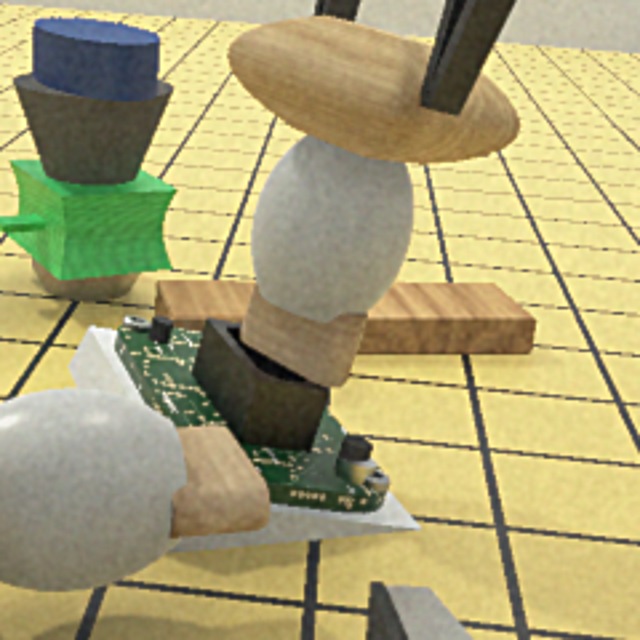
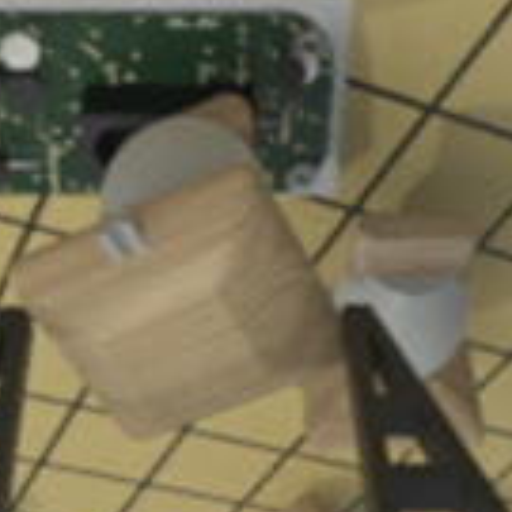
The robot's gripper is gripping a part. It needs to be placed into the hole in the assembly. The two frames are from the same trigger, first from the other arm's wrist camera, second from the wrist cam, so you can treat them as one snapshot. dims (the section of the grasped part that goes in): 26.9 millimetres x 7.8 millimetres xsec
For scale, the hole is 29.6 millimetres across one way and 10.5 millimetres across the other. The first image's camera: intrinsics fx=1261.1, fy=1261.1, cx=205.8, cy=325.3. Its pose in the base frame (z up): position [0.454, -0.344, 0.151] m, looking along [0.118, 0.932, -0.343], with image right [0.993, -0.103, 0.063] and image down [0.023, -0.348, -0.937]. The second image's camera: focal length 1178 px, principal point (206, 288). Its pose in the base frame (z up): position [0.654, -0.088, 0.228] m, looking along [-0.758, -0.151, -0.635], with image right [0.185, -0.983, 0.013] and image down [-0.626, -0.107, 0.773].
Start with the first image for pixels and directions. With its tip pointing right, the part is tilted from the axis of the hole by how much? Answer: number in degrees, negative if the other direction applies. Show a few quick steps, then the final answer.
Tip at (290, 361)
50 mm back along its center line: (366, 116)
If it were straight, that would be at (366, 116)
The difference has a component of 0.0 px left
At about 5.36 px/mm, that's 0.0 / 5.36 = 0.0 mm
Its rear end leans asin(0.0 / 50) = 0° that way
Answer: 0

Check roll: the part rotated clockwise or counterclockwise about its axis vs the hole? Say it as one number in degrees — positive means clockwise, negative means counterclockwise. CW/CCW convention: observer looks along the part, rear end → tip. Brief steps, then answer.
Across its tip, its midline runs from (247, 336) to (337, 387)
Matched to the hole, that would run from (270, 338) to (313, 386)
So it's rolled about 27° counterclockwise
Answer: -27

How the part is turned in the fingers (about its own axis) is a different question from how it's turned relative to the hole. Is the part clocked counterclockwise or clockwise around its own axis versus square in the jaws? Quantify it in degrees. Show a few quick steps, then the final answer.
Across its tip, its midline runs from (247, 336) to (337, 387)
Square in the fingers, that would run from (270, 338) to (313, 386)
So it's rolled about 27° counterclockwise
Answer: 27 degrees counterclockwise

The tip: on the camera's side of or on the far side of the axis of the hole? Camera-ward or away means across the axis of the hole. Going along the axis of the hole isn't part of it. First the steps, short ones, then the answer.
The first image: tip at (290, 361), hole at (265, 352)
The second image: tip at (185, 130), hole at (168, 149)
Let g be the gap along the axis, d the offset away from the first image's camera, and s the offset to the right in the first image
s ≈ 5.3 mm
In the first image it looks -0.2 mm out along the axis: 0.96 g + 0.28 d = -0.2
In the second image it looks 3.2 mm across the axis (right is positive): -0.92 d + 0.39 s = 3.2
Solving: g = 0.2 mm, d = -1.2 mm
Answer: camera's side
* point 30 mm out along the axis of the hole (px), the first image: (308, 209)
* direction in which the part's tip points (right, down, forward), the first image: [-0.26, 0.92, 0.28]
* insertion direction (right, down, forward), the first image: [-0.26, 0.92, 0.28]
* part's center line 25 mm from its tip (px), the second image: (185, 203)
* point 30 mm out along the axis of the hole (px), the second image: (167, 239)
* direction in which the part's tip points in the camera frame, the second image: [-0.02, -0.62, 0.78]
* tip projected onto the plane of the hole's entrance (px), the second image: (185, 130)
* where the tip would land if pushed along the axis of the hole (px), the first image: (290, 362)

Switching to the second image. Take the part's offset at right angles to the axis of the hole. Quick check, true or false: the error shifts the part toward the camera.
True
